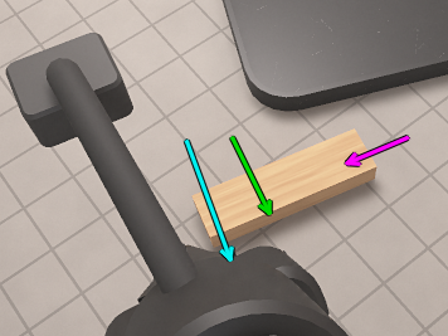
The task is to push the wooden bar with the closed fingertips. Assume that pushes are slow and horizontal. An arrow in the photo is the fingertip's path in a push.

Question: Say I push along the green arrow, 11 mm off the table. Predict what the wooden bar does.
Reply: It slides, and turns counterclockwise by about 35° (seen from above).
